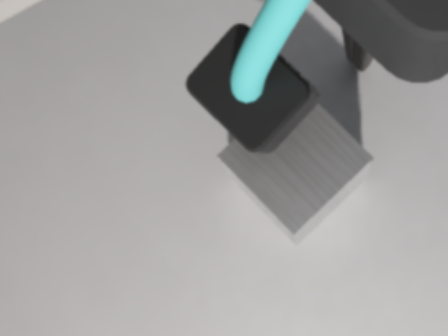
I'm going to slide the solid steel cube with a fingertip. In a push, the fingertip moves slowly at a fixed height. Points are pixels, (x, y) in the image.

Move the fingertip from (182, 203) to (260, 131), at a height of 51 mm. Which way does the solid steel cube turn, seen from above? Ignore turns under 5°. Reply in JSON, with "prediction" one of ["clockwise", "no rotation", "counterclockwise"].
{"prediction": "clockwise"}
